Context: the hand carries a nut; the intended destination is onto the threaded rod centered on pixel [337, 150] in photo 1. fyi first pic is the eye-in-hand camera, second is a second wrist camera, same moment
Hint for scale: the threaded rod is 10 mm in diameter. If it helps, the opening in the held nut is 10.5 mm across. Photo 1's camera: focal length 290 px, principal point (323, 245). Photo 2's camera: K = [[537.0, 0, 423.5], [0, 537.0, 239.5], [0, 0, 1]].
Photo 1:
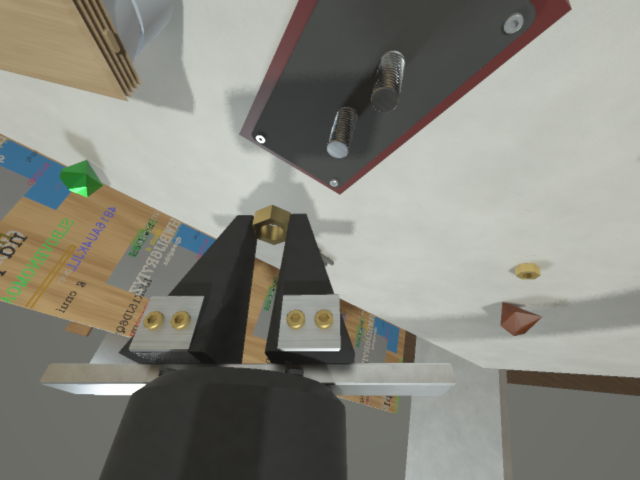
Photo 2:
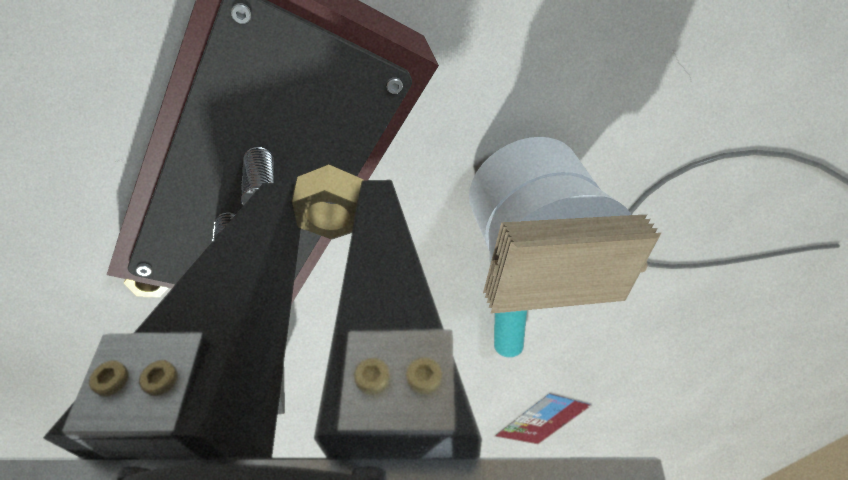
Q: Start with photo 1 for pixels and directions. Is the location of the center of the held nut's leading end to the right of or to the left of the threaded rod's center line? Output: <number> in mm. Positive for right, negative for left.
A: -16.7
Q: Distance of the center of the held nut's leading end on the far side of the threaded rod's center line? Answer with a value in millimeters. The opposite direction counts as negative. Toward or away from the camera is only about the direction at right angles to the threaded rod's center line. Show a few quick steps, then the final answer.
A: Photo 1: leading end at (274, 218), threaded rod at (337, 150)
Photo 2: leading end at (332, 190), threaded rod at (257, 200)
Let g be the gap along the axis, d the offset away from photo 1's camera, and s the offset to the right in photo 1
s ≈ -16.7 mm
In photo 1 it looks 37.0 mm out along the axis: 0.7 g + 0.72 d + 0.06 s = 37.0
In photo 2 it looks -3.5 mm out along the axis: 0.62 g - 0.79 d - 0.04 s = -3.5
Solving: g = 27.0 mm, d = 26.5 mm
=> 26.5
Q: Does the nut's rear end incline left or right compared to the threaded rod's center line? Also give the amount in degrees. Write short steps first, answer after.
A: Leading end at (274, 218)
10 mm back along its center line: (271, 235)
If it were straight, that would be at (267, 236)
The difference has a component of 3.7 px right
At about 2.28 px/mm, that's 3.7 / 2.28 = 1.6 mm
Its rear end leans asin(1.6 / 10) = 9° that way, so its leading end points left
=> right, 9°
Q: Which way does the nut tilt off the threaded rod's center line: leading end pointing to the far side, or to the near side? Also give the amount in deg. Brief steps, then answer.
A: If it were straight, the nut would be seen about 60° from end-on
It's seen about 48° from end-on
Its rear end leans 60 - 48 = 12° to the near side, so its leading end points to the far side
=> far side, 12°
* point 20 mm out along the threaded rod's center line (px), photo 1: (327, 185)
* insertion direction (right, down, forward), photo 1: [0.23, -0.86, 0.46]
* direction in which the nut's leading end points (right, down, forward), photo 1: [0.01, -0.79, 0.61]
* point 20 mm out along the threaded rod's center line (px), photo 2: (256, 244)
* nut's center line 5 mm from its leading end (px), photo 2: (330, 205)
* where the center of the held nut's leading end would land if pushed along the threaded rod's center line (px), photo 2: (324, 132)
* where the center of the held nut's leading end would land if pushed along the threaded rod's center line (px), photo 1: (290, 174)
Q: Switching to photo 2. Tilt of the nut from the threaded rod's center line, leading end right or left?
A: right
